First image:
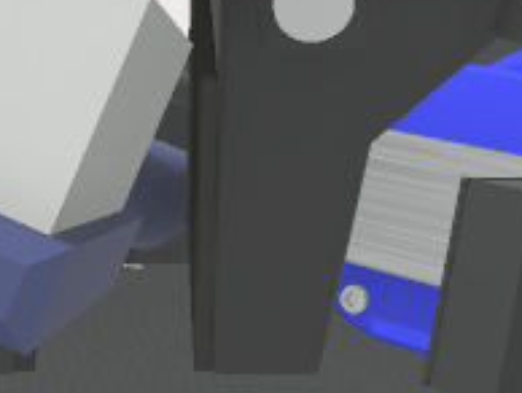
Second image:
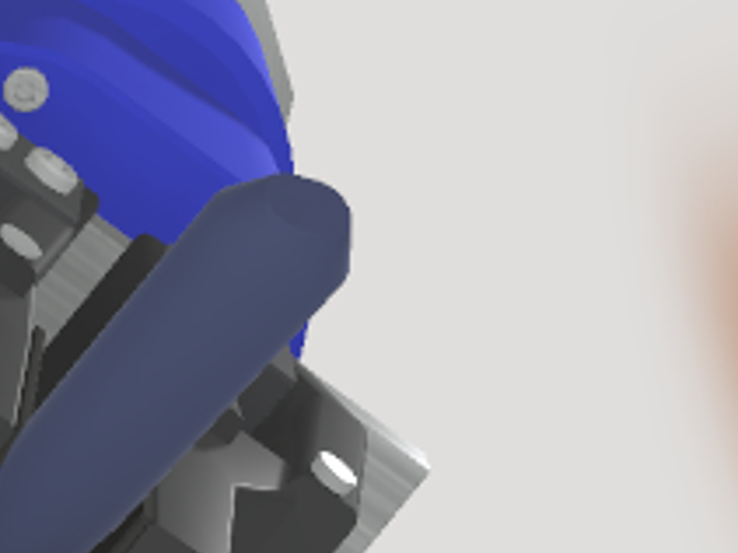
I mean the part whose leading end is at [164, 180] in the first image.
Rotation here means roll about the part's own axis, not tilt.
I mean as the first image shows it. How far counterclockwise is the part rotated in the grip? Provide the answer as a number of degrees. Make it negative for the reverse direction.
-24
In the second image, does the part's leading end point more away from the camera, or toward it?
toward
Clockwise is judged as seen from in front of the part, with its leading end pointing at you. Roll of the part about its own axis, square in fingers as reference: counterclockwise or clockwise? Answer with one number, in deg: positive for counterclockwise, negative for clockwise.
+24
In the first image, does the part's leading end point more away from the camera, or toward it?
away
